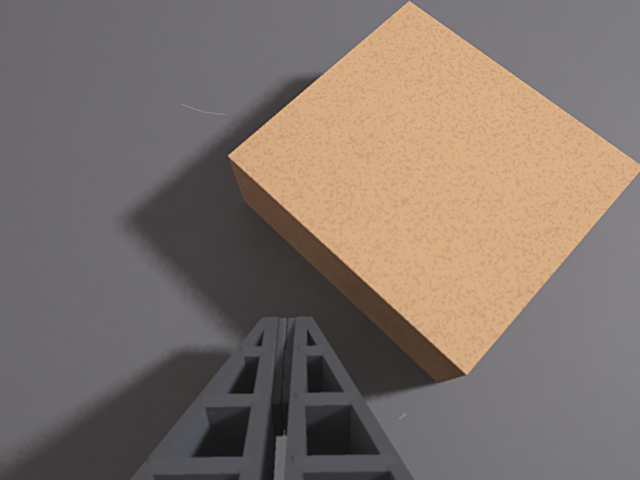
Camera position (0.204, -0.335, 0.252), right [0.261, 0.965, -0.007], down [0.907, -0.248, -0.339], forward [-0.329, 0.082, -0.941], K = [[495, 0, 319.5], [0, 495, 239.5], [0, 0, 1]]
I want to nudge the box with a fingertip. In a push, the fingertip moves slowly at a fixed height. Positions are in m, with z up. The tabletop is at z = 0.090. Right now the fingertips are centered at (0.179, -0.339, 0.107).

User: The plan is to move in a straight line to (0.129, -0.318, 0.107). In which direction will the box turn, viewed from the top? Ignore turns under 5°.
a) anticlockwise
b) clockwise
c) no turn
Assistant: b

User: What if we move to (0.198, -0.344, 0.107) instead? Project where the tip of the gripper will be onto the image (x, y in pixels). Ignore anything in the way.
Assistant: (285, 405)

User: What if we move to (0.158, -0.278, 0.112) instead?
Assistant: (462, 212)

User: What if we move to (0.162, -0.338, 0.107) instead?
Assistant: (278, 278)
